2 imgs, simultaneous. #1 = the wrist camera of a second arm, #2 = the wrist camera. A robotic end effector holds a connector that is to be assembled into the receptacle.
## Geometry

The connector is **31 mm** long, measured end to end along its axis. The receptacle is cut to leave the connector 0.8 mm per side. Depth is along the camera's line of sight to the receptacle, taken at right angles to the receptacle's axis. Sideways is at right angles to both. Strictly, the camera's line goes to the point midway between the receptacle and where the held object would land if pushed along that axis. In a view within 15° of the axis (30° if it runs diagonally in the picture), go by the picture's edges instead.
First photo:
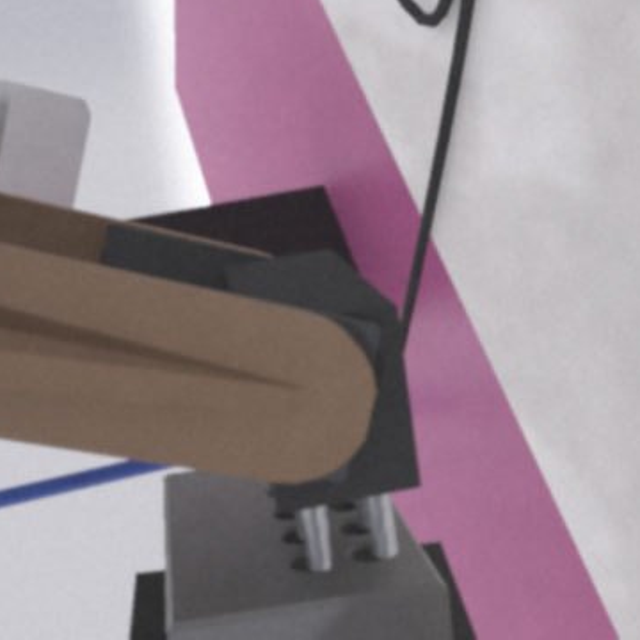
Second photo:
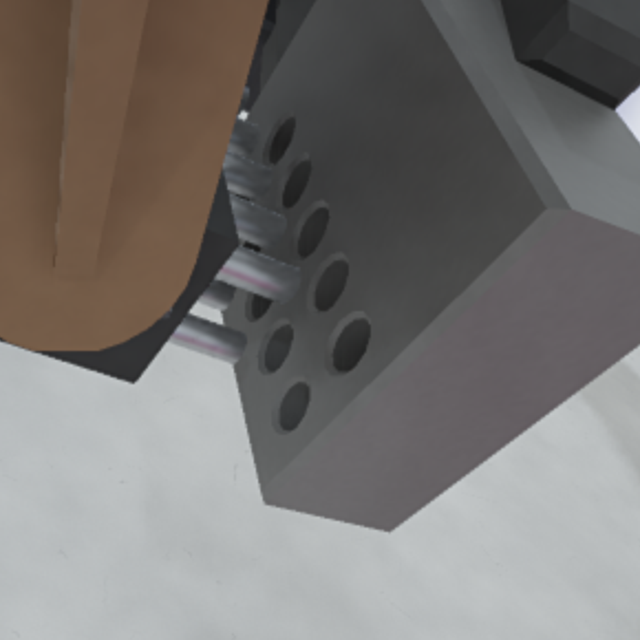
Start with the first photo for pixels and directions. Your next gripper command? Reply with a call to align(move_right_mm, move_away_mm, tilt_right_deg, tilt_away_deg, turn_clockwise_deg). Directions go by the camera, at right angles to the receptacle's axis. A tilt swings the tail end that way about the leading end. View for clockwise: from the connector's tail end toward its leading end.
align(-1.7, 7.1, 3, 2, 0)

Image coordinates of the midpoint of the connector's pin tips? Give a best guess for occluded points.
(329, 503)

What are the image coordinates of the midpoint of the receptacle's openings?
(317, 507)

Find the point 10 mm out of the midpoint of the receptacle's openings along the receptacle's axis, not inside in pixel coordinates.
(310, 441)

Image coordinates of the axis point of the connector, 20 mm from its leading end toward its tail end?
(309, 364)

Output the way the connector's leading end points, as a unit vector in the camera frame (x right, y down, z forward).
[0.14, 0.98, 0.14]

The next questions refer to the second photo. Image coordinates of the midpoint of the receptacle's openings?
(284, 264)

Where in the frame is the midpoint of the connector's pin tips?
(239, 217)

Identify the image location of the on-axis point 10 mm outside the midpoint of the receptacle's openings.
(197, 237)

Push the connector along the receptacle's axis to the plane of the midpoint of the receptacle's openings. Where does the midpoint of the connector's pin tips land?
(266, 227)

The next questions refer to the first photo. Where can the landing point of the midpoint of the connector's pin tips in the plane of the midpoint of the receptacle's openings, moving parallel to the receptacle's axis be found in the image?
(331, 527)

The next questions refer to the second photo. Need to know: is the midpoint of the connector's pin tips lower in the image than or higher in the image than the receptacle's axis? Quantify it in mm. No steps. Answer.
2.8 mm higher
